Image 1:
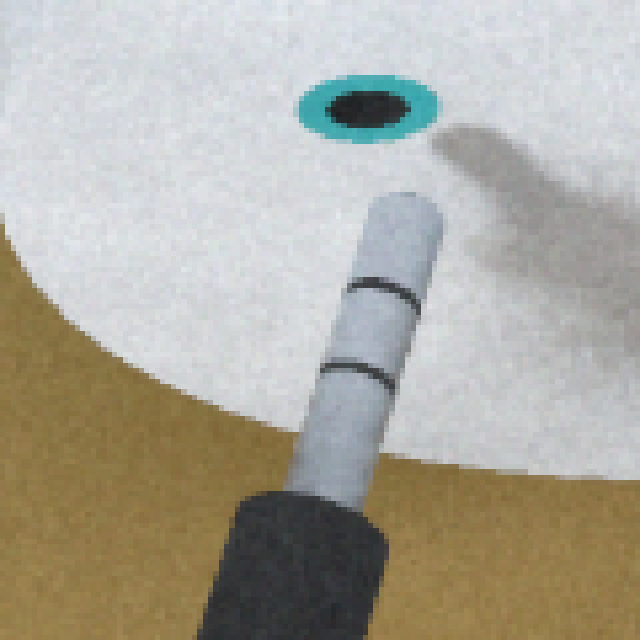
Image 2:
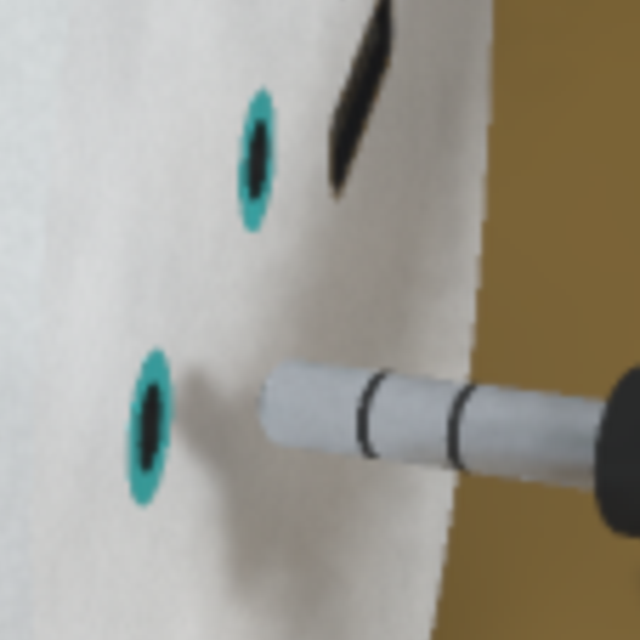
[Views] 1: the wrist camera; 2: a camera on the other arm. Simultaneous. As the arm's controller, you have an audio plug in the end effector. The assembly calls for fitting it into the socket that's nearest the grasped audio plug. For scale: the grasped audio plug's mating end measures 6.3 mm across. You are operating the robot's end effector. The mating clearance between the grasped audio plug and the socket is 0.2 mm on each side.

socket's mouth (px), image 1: [367, 109]
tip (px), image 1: [410, 208]
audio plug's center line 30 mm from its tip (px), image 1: [312, 533]
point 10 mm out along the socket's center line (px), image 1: [367, 226]
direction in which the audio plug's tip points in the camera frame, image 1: [0.28, -0.91, 0.30]
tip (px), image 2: [274, 400]
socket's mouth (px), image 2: [149, 427]
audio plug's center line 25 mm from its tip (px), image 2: [571, 441]
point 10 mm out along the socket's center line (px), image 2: [282, 437]
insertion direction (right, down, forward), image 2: [-0.99, -0.05, 0.11]
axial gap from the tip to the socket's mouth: 9 mm
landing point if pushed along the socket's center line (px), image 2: [161, 392]
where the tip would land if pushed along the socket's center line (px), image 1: [410, 107]

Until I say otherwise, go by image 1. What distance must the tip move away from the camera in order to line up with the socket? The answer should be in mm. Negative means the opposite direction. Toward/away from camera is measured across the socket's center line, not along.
0

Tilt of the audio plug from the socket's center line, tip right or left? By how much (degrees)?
right, 14 degrees

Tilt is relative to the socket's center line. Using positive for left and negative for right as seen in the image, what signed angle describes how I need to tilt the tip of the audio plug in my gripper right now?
14°

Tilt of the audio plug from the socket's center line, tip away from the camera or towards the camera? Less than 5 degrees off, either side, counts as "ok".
away

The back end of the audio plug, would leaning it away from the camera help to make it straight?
Yes
